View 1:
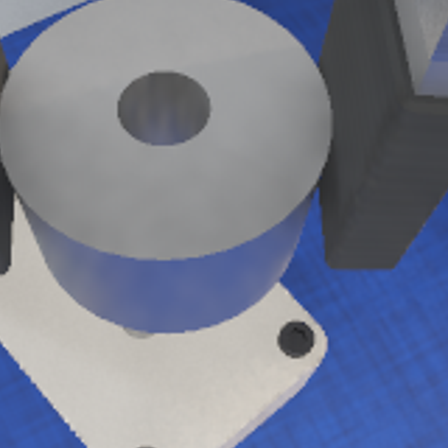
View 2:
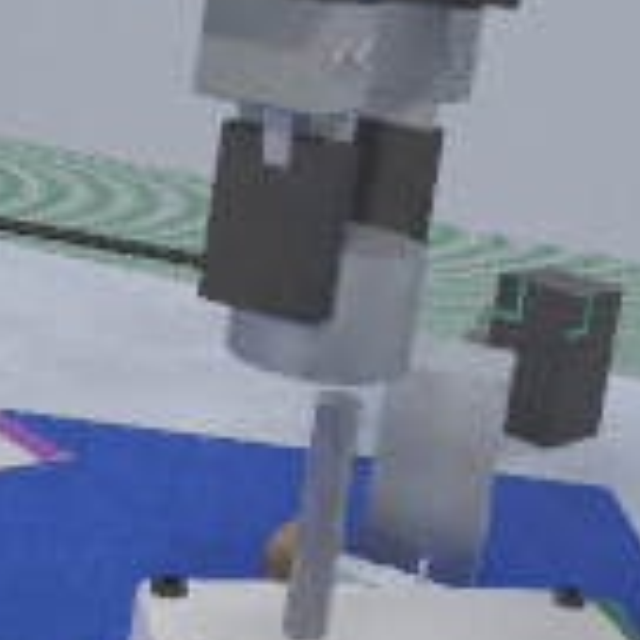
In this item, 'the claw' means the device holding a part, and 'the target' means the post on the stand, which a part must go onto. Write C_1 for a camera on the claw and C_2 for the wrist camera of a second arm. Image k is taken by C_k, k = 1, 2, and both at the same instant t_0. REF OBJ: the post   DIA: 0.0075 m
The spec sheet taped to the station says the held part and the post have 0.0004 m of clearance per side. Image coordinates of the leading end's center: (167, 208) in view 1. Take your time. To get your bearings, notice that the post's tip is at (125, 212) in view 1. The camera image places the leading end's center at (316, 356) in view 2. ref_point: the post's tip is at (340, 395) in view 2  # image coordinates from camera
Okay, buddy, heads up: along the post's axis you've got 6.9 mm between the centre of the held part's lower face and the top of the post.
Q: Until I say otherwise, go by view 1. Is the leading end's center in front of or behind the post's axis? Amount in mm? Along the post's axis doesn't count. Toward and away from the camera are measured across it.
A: 4 mm in front
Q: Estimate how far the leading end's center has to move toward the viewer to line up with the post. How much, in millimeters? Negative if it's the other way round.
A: -4
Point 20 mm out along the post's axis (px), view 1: (112, 123)
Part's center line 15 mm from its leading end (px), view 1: (165, 138)
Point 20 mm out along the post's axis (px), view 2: (358, 278)
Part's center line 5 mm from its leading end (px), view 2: (321, 326)
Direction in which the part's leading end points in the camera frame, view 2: [-0.15, 0.98, 0.11]
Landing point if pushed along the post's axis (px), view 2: (310, 397)
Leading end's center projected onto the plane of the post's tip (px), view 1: (168, 234)
